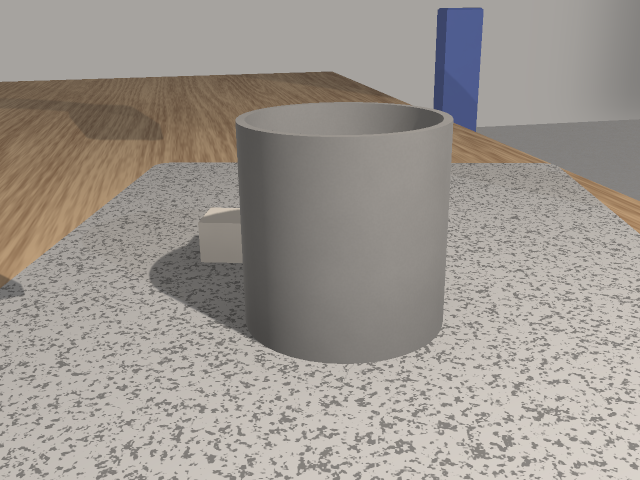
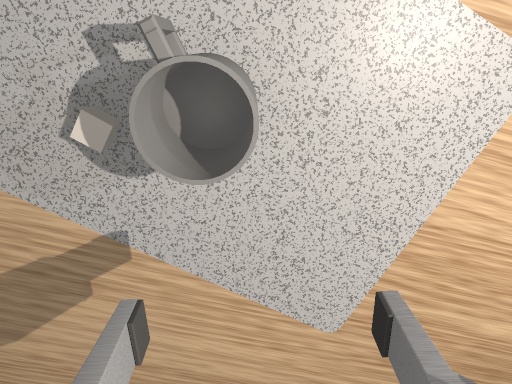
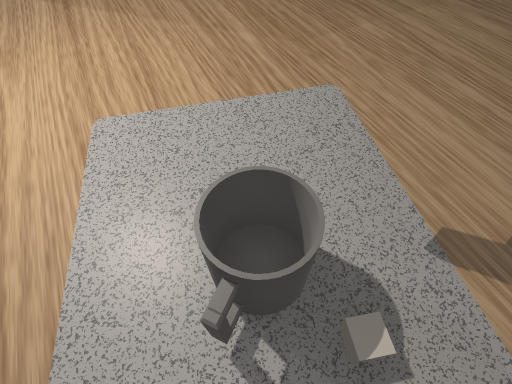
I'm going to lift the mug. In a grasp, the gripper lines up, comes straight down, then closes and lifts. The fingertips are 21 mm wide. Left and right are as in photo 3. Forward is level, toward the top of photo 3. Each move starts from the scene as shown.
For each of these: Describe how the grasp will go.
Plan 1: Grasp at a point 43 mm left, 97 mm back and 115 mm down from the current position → The fingers miss it, and close on air.
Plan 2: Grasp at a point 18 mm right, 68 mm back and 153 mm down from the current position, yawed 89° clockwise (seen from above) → A finger hits the mug on the way in.
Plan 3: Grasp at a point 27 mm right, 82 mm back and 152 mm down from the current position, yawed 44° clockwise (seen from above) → It slips out as the fingers close.
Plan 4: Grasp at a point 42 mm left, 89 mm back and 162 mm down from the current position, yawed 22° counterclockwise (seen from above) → A finger hits the mug on the way in.
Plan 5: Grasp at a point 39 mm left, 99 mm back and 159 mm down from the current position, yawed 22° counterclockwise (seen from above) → It's held firmly, and lifts cleanly.
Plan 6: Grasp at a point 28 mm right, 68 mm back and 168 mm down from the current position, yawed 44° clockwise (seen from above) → It slips out as the fingers close.
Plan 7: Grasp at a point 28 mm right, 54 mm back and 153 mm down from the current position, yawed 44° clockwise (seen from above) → It slips out as the fingers close.
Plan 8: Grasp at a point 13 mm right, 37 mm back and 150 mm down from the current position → It slips out as the fingers close.
